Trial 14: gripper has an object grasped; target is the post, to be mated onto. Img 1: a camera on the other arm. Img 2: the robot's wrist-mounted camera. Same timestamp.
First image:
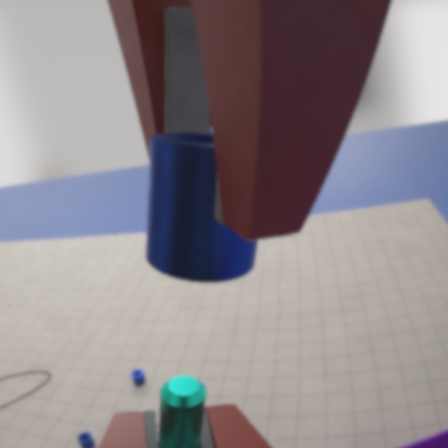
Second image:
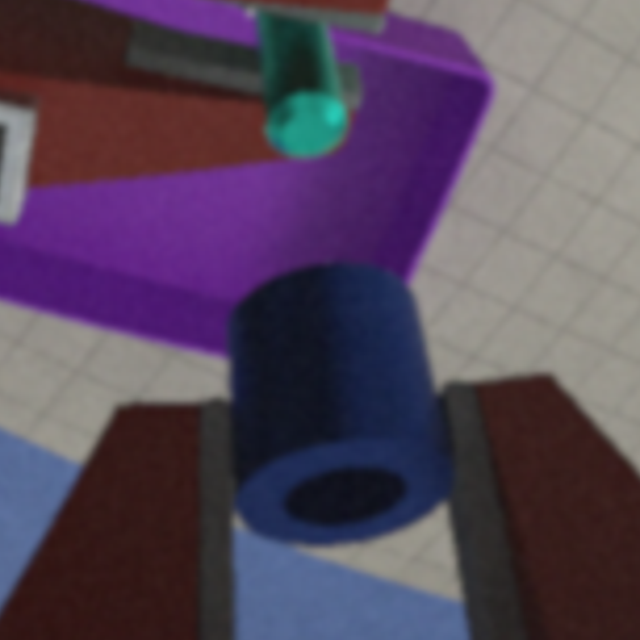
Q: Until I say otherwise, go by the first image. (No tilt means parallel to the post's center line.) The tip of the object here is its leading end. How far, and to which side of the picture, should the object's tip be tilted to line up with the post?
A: 4° to the right

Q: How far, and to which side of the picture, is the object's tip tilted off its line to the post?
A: 4° to the left

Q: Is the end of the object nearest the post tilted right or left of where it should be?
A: left

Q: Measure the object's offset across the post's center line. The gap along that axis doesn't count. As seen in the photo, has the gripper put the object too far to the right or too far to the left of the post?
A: It has put it too far to the right.

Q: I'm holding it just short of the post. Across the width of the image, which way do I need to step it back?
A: To the left.

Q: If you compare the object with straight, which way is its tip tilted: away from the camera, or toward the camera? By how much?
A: Toward the camera, 3 degrees

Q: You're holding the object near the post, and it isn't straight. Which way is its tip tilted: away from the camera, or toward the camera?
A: toward
